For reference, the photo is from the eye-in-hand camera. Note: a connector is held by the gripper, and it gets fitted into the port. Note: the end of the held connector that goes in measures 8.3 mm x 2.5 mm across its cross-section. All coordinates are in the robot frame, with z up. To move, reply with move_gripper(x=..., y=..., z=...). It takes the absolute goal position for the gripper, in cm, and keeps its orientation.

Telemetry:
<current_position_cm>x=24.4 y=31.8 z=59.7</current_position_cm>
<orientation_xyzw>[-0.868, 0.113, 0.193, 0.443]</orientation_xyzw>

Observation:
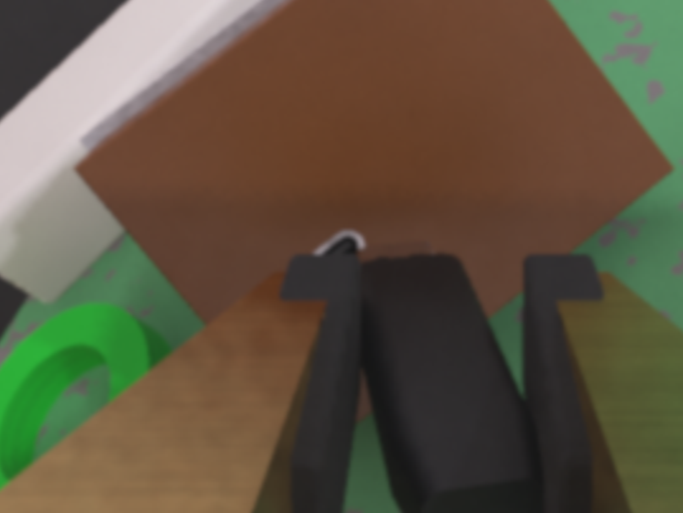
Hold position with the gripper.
move_gripper(x=24.4, y=31.8, z=59.7)
